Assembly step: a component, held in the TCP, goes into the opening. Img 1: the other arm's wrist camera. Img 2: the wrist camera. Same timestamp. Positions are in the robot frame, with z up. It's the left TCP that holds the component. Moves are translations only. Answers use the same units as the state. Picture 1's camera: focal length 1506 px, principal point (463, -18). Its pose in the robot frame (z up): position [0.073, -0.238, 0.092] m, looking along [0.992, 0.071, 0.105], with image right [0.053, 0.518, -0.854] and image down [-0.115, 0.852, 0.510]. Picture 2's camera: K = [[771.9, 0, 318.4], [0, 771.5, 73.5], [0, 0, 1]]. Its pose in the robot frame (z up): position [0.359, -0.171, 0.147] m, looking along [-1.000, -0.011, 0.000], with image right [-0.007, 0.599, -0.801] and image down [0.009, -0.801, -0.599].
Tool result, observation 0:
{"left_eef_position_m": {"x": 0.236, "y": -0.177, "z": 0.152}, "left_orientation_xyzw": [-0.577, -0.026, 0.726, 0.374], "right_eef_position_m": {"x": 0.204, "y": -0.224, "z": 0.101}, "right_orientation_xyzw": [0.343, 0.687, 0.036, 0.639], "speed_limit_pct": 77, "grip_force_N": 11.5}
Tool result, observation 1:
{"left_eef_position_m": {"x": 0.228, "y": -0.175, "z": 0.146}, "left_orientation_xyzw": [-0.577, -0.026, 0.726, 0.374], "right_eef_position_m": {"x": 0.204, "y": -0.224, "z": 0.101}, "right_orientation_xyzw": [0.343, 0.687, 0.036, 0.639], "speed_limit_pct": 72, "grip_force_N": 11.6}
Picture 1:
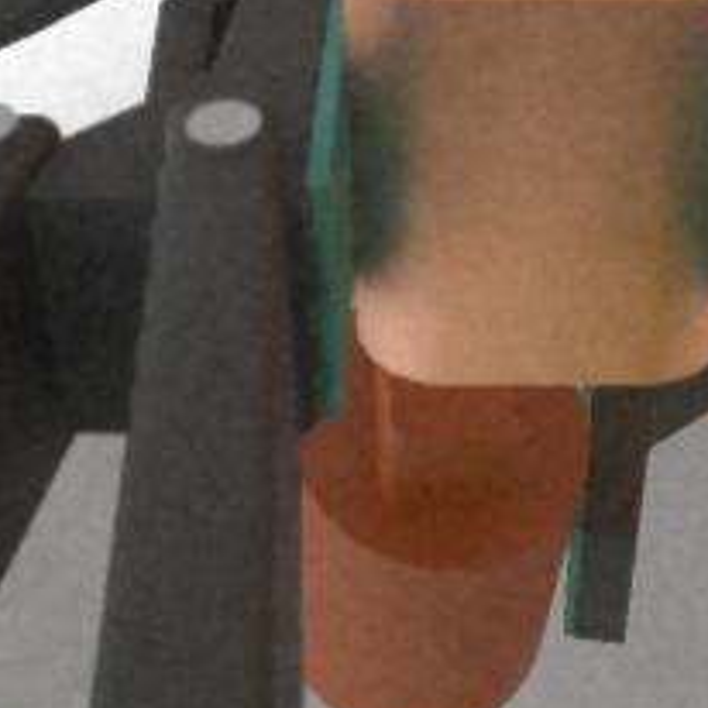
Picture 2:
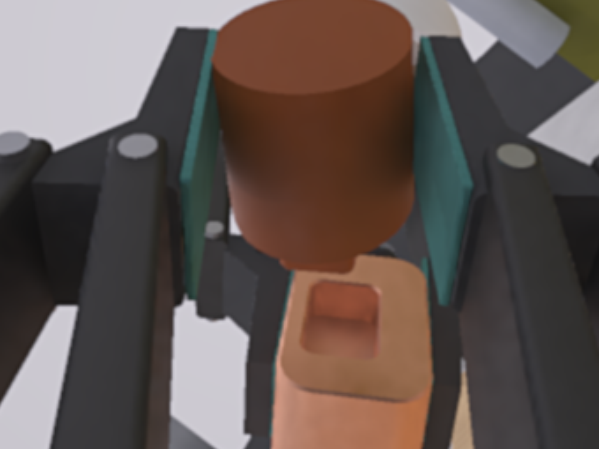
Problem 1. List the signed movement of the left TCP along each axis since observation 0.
{"x": -0.008, "y": 0.002, "z": -0.006}
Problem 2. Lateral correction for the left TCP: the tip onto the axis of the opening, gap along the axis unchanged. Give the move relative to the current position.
{"x": -0.007, "y": 0.005, "z": -0.003}
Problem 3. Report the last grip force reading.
11.6 N
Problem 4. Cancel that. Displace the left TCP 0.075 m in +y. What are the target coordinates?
{"x": 0.228, "y": -0.100, "z": 0.146}
